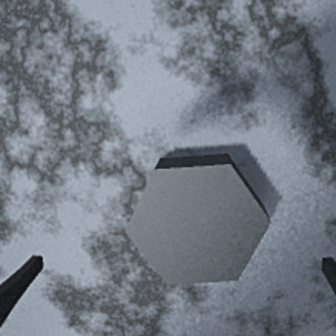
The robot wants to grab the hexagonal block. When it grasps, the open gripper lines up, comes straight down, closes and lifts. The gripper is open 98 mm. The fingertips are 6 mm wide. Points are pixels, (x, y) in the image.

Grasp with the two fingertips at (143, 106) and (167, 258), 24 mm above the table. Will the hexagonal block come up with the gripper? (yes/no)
no
